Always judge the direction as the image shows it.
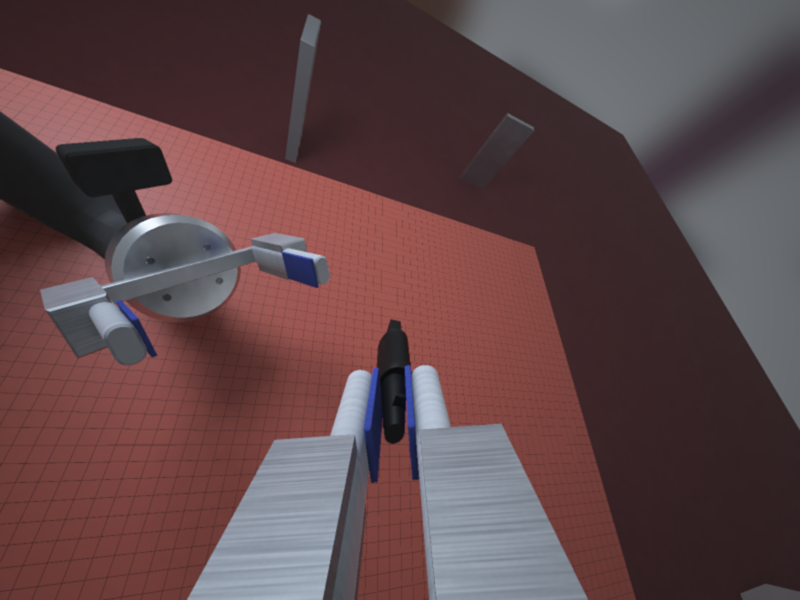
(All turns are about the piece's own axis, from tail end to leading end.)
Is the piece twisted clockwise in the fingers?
Yes
